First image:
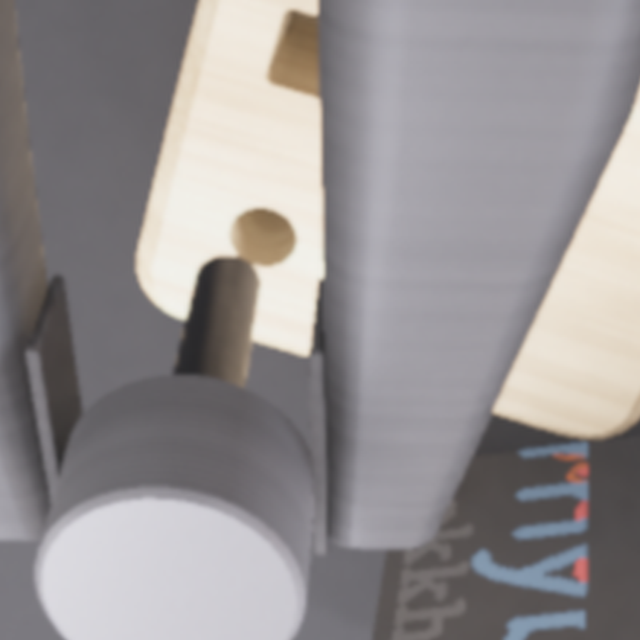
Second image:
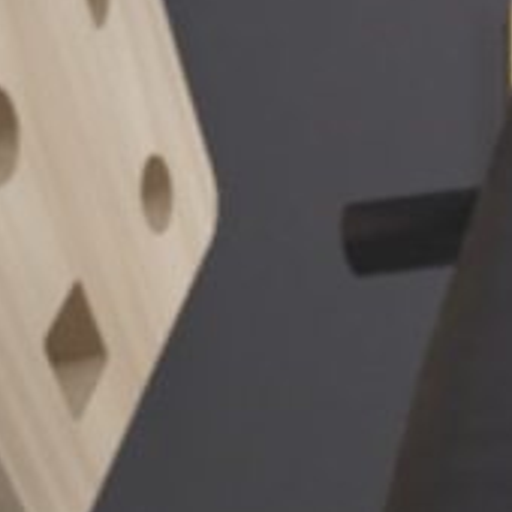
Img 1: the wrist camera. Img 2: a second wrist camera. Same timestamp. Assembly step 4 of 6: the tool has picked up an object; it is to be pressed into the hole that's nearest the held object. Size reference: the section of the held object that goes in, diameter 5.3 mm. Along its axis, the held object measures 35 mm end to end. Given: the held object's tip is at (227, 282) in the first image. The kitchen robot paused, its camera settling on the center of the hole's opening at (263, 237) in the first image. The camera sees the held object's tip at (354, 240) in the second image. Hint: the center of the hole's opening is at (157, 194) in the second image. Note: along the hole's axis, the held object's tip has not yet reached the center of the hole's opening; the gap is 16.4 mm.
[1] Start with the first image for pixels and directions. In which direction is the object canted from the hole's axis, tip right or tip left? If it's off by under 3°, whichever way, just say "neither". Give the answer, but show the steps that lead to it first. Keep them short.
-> Tip at (227, 282)
30 mm back along its center line: (178, 540)
If it were straight, that would be at (141, 526)
The difference has a component of 39.1 px right
At about 15.57 px/mm, that's 39.1 / 15.57 = 2.5 mm
Its back end leans asin(2.5 / 30) = 5° that way, so its tip points left
Answer: Left

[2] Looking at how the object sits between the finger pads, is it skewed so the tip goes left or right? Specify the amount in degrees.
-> 0°

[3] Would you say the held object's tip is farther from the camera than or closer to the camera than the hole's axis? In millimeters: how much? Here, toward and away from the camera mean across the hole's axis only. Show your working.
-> The first image: tip at (227, 282), hole at (263, 237)
The second image: tip at (354, 240), hole at (157, 194)
Let g be the gap along the axis, d the offset away from the first image's camera, and s the offset to the right in the first image
s ≈ -1.5 mm
In the first image it looks 4.3 mm out along the axis: 0.52 g + 0.85 d + 0.01 s = 4.3
In the second image it looks 13.6 mm out along the axis: 0.92 g + 0.34 d - 0.21 s = 13.6
Solving: g = 16.2 mm, d = -4.9 mm
Answer: Closer, 4.9 mm

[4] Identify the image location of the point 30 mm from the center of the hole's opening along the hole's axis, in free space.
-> (194, 438)

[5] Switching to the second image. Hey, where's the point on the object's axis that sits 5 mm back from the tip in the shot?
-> (421, 231)

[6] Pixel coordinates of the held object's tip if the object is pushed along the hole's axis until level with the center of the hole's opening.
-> (141, 247)

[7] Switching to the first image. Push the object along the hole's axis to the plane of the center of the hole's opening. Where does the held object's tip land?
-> (263, 186)
